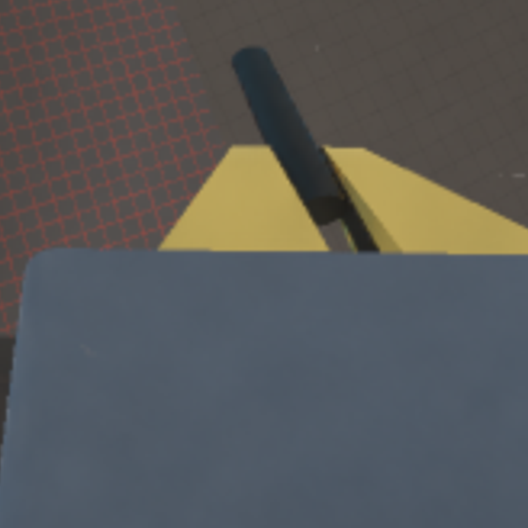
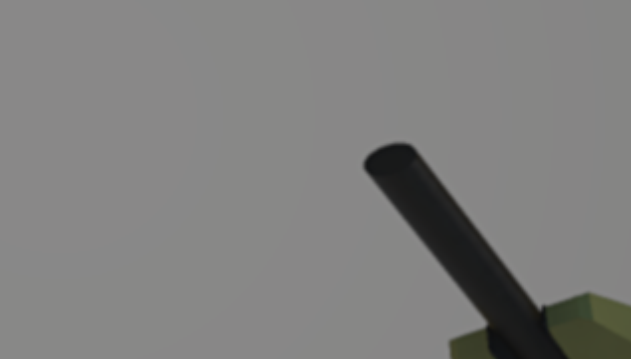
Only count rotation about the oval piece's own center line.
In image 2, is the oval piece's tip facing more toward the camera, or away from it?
Toward
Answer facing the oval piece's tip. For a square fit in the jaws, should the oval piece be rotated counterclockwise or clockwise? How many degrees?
18° counterclockwise
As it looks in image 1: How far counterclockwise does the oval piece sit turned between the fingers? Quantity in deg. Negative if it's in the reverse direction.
18
